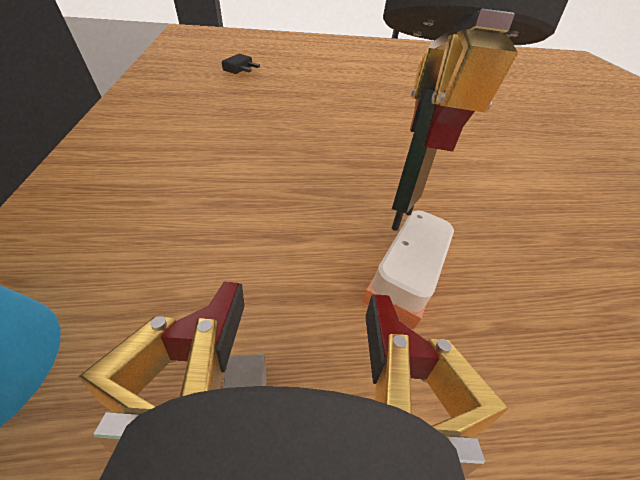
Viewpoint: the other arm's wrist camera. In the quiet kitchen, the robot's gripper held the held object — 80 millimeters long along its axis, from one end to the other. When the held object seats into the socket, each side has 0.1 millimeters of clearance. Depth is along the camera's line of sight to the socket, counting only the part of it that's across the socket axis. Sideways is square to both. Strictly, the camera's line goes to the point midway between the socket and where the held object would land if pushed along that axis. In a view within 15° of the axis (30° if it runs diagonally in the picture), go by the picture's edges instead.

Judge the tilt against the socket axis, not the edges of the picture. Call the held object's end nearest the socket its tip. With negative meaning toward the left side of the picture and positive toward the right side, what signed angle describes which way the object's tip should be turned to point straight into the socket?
-5.8°

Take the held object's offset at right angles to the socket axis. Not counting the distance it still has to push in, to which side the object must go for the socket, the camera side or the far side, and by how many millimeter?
To the far side, 11.2 mm.

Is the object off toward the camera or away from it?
toward

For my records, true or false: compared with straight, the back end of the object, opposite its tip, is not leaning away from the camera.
False

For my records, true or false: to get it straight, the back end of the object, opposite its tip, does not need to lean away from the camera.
True

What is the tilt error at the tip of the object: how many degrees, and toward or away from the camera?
13.7° toward the camera

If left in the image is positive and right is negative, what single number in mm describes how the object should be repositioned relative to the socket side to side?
-9.2 mm

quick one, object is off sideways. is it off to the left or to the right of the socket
to the left

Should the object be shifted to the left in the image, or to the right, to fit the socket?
It should be shifted to the right.

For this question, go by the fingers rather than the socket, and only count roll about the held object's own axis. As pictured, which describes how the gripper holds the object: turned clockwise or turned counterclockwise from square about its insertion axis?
It's held turned clockwise from square.
